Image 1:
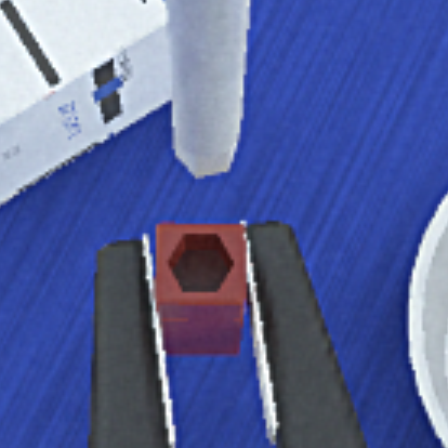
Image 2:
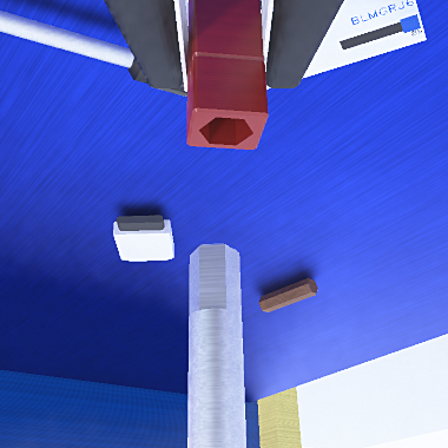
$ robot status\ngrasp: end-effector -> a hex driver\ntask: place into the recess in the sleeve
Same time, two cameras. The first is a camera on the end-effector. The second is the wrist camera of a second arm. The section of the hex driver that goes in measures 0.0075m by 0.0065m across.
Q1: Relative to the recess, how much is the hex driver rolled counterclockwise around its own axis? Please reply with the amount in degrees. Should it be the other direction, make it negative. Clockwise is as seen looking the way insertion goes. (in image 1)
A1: 13
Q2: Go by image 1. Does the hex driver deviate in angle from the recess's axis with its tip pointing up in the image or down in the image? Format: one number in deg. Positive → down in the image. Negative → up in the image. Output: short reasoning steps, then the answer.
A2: Tip at (206, 148)
30 mm back along its center line: (207, 68)
If it were straight, that would be at (206, 67)
The difference has a component of 1.3 px down in the image
At about 9.47 px/mm, that's 1.3 / 9.47 = 0.1 mm
Its rear end leans asin(0.1 / 30) = 0° that way
Final answer: 0
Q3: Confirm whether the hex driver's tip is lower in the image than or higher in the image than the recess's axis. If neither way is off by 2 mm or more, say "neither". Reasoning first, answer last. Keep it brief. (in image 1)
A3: Tip at (206, 148), recess at (200, 262)
Gap along the axis ≈ 14.9 mm
Pushed straight in, it lands at (206, 181)
Its miss has a component of 81.7 px up in the image
Scale that way ≈ 8.0 px/mm
Offset = 81.7 / 8.0 = 10.2 mm
Final answer: Higher
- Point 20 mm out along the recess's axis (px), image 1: (200, 224)
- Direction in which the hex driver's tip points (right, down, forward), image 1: [0.02, 0.38, 0.92]
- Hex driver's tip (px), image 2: (214, 251)
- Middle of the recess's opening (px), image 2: (226, 131)
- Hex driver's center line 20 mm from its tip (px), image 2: (216, 390)
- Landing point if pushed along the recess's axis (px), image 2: (213, 166)
